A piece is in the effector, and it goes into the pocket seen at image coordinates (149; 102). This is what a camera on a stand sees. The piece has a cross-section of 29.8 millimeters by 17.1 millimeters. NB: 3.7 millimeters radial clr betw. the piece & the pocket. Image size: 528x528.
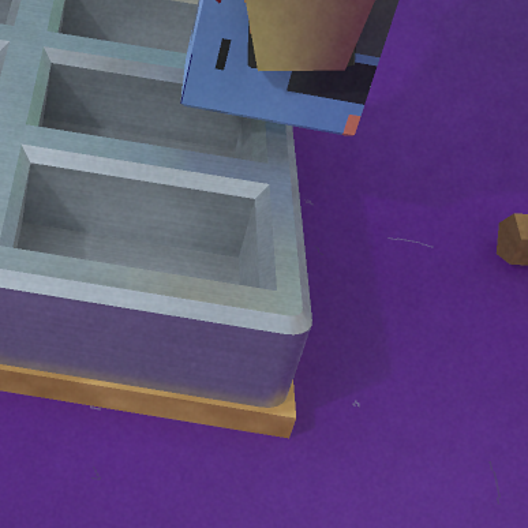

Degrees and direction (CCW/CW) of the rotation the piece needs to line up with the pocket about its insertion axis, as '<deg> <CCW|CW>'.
2 CCW

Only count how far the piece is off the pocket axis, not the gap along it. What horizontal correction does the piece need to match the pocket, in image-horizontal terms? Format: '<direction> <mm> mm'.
left 20 mm

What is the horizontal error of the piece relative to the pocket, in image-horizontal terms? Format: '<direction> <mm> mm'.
right 20 mm
